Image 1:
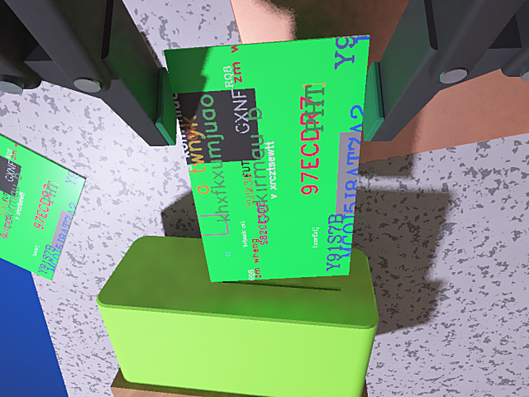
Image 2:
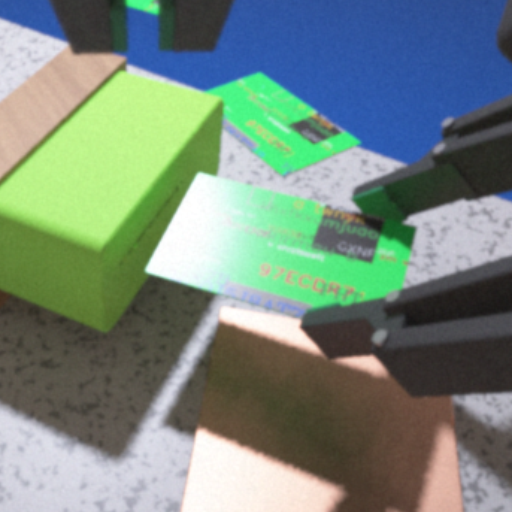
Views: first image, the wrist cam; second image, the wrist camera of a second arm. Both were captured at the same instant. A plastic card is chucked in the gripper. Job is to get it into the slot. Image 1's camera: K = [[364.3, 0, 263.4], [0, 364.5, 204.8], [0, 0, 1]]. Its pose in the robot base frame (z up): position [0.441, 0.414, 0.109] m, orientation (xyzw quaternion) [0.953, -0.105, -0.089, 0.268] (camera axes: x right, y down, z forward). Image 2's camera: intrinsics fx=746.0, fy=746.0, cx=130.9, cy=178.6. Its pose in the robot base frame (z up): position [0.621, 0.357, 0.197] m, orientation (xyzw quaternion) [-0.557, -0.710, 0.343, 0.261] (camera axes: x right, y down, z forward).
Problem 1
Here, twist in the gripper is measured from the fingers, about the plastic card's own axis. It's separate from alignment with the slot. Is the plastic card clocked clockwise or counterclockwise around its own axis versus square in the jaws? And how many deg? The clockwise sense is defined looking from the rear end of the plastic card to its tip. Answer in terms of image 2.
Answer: 1 deg counterclockwise

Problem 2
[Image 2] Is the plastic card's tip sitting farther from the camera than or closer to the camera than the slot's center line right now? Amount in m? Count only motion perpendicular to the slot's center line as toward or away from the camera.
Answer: 0.0058 m closer

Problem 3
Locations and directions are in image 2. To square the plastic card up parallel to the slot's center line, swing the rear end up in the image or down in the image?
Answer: Down

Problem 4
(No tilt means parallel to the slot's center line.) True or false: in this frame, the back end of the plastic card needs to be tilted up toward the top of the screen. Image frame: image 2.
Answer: False

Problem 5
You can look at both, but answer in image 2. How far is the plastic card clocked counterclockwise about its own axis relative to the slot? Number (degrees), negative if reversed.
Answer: 7

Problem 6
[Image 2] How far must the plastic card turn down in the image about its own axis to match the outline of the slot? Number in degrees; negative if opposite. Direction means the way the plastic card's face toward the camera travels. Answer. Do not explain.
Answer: -7

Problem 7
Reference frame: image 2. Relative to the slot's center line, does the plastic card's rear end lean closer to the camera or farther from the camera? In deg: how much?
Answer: 1 deg farther

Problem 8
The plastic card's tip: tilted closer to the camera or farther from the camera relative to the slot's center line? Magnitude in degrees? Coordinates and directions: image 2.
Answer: 1 deg closer
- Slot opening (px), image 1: x=275, y=284
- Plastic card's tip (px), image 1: x=279, y=277
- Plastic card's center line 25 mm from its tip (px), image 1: x=276, y=227
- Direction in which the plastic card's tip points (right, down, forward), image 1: [0.07, 0.83, 0.56]
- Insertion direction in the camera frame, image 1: [0.01, 0.85, 0.53]
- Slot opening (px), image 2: x=152, y=221
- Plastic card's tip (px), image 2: x=173, y=219
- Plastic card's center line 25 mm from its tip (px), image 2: x=235, y=236
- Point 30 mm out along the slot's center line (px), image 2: x=222, y=245
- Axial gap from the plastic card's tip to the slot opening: 0.0099 m
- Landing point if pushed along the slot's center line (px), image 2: x=150, y=212
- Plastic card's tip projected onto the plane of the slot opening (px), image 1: x=279, y=295

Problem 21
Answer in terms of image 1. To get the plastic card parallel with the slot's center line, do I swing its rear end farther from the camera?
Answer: Yes

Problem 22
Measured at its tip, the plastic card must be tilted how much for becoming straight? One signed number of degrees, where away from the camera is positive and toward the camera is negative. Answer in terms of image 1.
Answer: -2°
